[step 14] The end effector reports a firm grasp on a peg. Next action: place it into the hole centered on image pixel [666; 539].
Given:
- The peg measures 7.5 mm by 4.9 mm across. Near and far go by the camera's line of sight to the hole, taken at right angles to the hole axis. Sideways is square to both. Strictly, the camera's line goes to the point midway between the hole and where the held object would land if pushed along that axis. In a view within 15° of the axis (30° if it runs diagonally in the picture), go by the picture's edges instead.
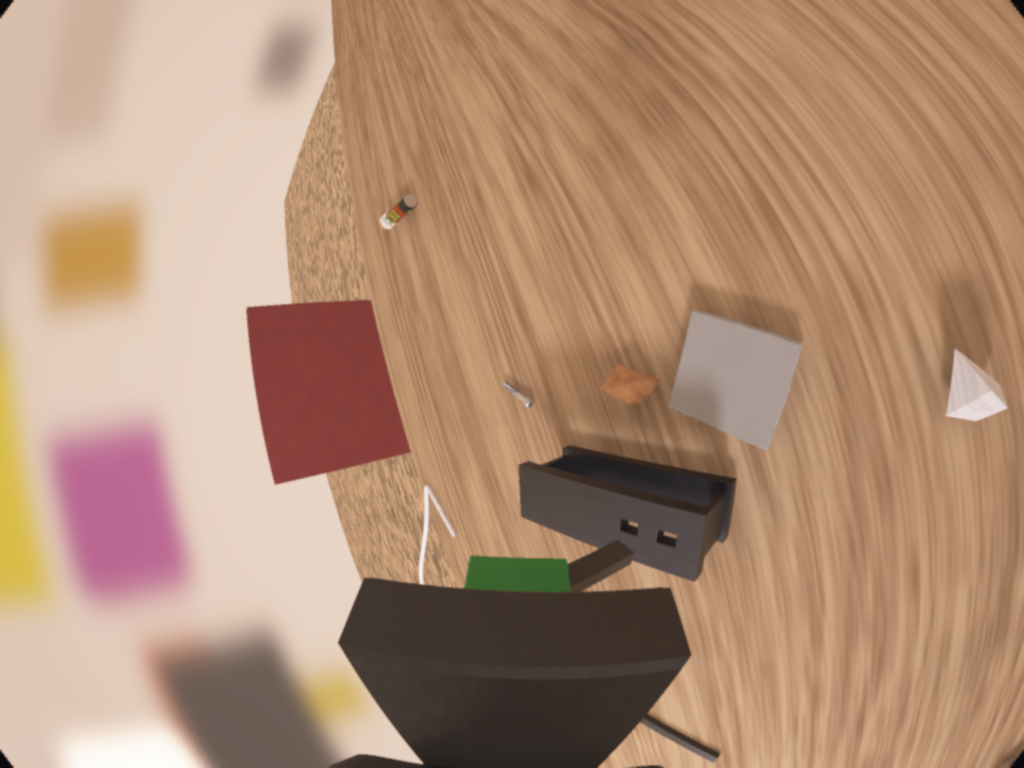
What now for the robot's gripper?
Swing the peg's tail end 9° toward the bottom of the picture and 6° toward the viewer, pivoting on its tip. Roll it 13° anticlockwise, as seen from its tail end. Move the peg 6.5 mm toward the bottom of the picture and 9.9 mm away from the viewer. Then push it straight in.

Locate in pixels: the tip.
(624, 551)

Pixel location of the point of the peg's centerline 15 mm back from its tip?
(588, 570)

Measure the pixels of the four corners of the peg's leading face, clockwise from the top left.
(617, 539), (634, 552), (630, 564), (614, 550)

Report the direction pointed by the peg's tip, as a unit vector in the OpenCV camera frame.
[0.85, -0.11, 0.52]

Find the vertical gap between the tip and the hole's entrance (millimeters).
32.3 mm

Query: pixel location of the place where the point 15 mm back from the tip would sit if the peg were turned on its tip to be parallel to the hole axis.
(595, 574)

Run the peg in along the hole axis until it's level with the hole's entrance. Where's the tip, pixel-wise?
(670, 512)
